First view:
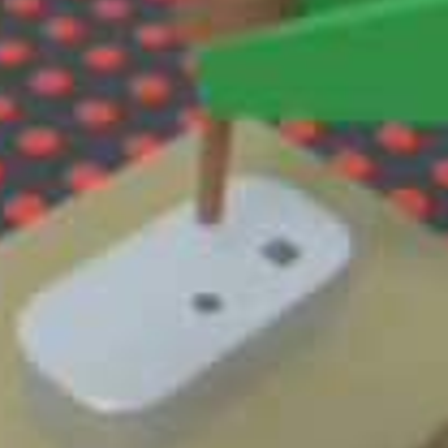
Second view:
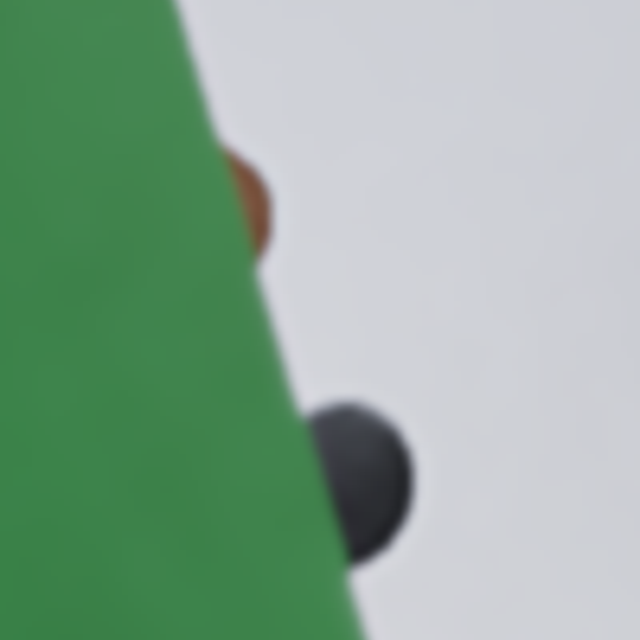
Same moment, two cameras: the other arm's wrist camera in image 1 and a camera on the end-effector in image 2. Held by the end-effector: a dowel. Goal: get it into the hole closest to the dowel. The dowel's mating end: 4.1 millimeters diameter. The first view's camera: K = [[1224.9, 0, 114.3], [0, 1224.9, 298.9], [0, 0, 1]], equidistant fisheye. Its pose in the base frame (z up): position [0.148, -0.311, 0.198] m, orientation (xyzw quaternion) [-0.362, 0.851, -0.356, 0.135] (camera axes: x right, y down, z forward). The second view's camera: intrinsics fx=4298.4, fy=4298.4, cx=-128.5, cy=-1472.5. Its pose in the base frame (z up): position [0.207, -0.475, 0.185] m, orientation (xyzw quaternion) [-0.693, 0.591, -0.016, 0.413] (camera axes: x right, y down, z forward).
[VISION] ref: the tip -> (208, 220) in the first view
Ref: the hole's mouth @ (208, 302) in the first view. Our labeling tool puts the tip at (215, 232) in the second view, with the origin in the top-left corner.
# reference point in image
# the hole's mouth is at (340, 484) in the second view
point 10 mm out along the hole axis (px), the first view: (213, 254)
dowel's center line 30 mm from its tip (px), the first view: (225, 52)
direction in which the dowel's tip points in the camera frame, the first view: [-0.02, 0.69, 0.72]
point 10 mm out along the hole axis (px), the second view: (195, 377)
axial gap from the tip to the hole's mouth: 0.0139 m
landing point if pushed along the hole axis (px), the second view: (414, 391)
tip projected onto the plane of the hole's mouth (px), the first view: (201, 287)
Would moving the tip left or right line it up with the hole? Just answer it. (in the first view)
right
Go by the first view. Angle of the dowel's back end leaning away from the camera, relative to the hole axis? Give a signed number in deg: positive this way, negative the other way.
-1.0
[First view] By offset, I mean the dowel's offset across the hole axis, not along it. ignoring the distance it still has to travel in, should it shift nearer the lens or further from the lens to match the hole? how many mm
nearer the lens, 3.0 mm
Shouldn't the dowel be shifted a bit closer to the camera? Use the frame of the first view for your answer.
Yes
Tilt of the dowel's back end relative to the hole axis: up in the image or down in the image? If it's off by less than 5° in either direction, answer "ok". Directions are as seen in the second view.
ok
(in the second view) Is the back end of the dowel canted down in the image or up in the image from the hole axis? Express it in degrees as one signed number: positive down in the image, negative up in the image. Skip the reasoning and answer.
0.3
